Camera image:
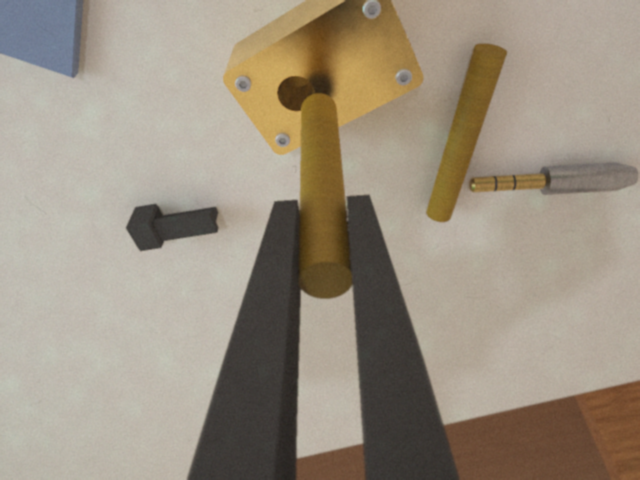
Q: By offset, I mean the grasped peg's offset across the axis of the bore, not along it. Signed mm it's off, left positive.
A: -7.3 mm
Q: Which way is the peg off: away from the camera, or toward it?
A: away
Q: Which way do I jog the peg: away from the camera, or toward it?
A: toward
